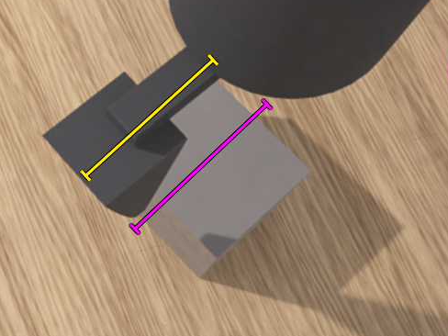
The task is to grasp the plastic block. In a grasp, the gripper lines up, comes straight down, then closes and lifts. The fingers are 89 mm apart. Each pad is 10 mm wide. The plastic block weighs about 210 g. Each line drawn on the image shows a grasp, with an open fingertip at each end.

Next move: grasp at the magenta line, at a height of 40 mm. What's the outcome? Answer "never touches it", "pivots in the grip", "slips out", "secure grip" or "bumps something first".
secure grip
